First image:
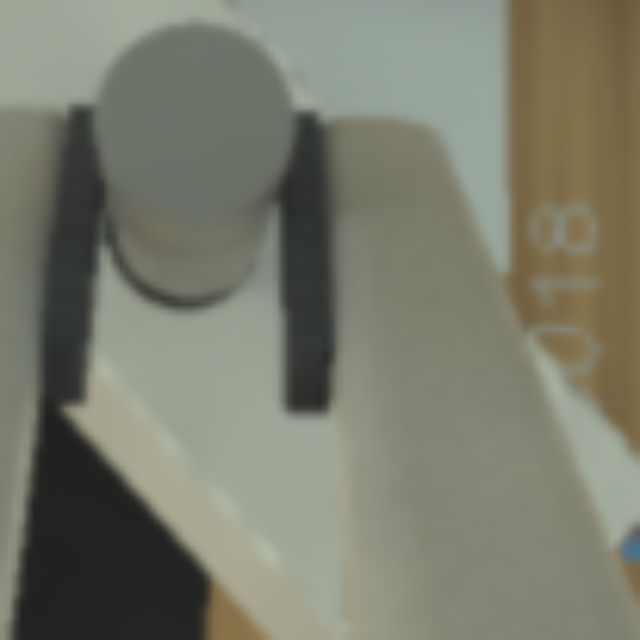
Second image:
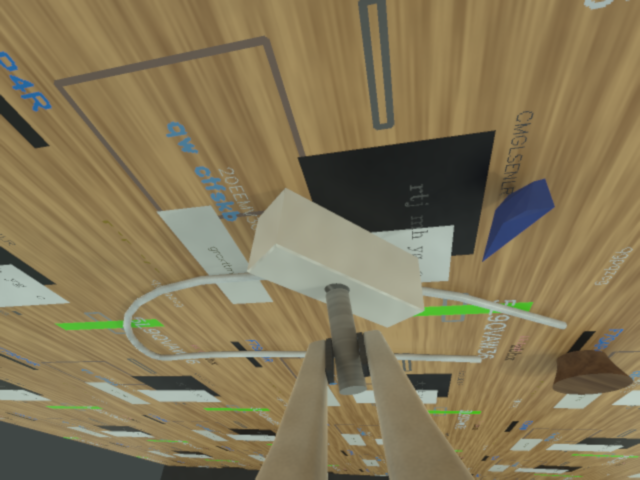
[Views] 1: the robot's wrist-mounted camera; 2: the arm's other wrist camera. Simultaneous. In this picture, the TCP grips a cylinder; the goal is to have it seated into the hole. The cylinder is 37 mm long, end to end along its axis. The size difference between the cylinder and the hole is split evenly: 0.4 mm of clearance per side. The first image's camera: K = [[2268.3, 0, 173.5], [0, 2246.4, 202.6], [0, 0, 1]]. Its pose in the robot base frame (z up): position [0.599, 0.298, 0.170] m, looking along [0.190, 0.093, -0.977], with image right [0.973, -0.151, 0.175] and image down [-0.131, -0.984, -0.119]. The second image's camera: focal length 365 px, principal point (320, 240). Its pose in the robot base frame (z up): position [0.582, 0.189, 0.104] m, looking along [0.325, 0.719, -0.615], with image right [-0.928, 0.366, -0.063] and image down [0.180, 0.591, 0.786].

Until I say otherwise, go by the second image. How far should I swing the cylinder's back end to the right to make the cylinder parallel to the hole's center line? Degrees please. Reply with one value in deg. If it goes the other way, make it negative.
-10
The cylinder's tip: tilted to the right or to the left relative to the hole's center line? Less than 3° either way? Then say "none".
left
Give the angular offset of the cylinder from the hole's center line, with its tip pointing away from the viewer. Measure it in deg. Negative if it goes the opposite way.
1
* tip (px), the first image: (190, 224)
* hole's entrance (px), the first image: (185, 231)
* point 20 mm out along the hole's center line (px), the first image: (250, 192)
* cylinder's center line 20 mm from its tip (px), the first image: (192, 176)
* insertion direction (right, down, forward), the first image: [-0.17, 0.12, 0.98]
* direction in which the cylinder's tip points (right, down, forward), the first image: [0.00, 0.14, 0.99]
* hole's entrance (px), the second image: (337, 289)
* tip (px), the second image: (337, 294)
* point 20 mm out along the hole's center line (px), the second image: (335, 336)
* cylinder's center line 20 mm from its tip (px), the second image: (345, 341)
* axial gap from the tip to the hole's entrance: 2.1 mm
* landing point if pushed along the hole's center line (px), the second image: (337, 290)
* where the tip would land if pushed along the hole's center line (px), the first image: (184, 227)
